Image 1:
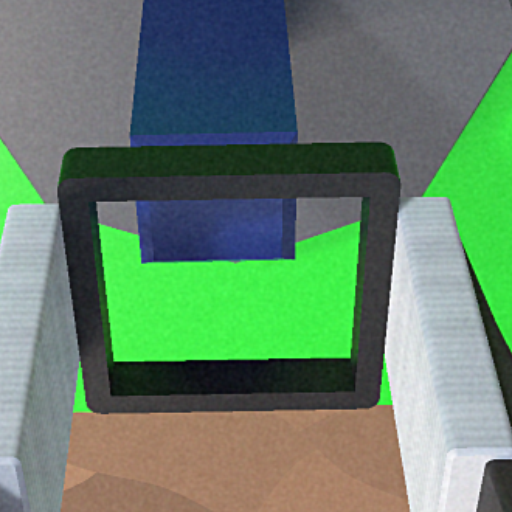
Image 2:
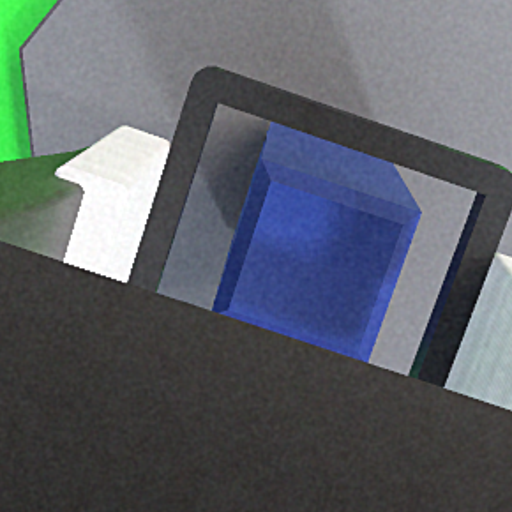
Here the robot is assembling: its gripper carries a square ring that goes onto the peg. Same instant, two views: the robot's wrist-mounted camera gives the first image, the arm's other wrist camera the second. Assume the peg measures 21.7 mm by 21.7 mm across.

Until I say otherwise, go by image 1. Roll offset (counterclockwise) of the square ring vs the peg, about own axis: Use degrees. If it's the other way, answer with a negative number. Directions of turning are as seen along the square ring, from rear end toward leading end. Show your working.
Across its leading end, its midline runs from (77,272) to (383,267)
Matched to the peg, that would run from (77,273) to (383,266)
So it's rolled about 0°
Answer: 0
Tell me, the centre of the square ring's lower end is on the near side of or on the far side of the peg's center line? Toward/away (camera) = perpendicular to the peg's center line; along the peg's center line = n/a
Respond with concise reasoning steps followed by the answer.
Leading end at (230,269), peg at (216,209)
Gap along the axis ≈ 10.9 mm
Pushed straight on, it lands at (229,216)
Its miss has a component of 7.6 px to the far side
Scale that way ≈ 5.89 px/mm
Offset = 7.6 / 5.89 = 1.3 mm
Answer: far side
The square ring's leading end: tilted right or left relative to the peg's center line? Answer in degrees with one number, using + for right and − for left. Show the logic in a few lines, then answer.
Leading end at (230,269)
10 mm back along its center line: (231,324)
If it were straight, that would be at (231,324)
The difference has a component of 0.0 px right
At about 8.32 px/mm, that's 0.0 / 8.32 = 0.0 mm
Its rear end leans asin(0.0 / 10) = 0° that way
Answer: 0
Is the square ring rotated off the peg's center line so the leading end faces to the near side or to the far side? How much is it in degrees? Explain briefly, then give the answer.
Leading end at (230,269)
10 mm back along its center line: (231,324)
If it were straight, that would be at (231,324)
The difference has a component of 0.0 px to the far side
At about 6.06 px/mm, that's 0.0 / 6.06 = 0.0 mm
Its rear end leans asin(0.0 / 10) = 0° that way
Answer: 0 degrees
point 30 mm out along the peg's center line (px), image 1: (216,371)
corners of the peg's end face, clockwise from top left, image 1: (145,156), (282,153), (281,258), (154,261)
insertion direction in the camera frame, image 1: [-0.01, -0.63, 0.78]
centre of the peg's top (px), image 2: (315,267)
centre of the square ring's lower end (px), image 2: (305,270)
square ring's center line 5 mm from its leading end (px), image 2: (305,279)
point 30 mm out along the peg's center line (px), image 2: (318,323)
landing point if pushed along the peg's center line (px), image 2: (305,253)
